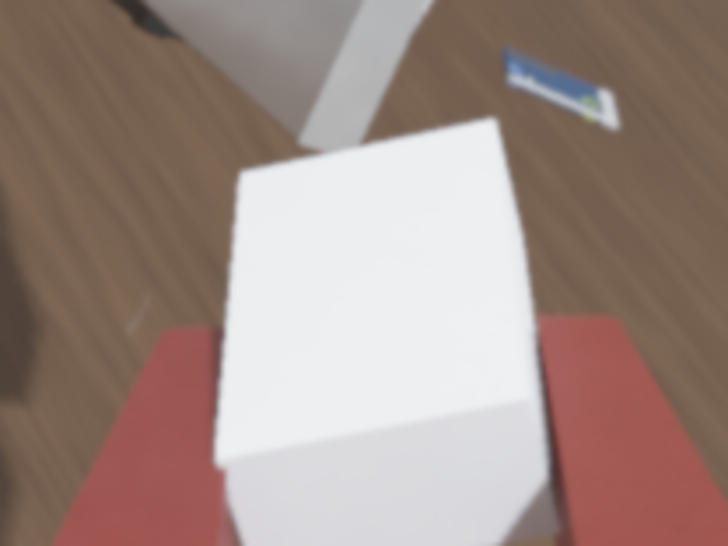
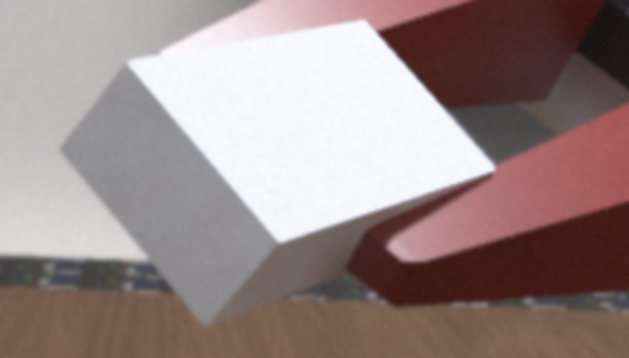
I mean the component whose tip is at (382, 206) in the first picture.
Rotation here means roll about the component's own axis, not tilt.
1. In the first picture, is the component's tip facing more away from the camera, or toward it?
Away

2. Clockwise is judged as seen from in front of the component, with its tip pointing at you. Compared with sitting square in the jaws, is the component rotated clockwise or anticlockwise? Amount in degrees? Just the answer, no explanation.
12 deg clockwise

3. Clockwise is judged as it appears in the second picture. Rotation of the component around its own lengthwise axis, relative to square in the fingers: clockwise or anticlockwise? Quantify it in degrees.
12 deg clockwise
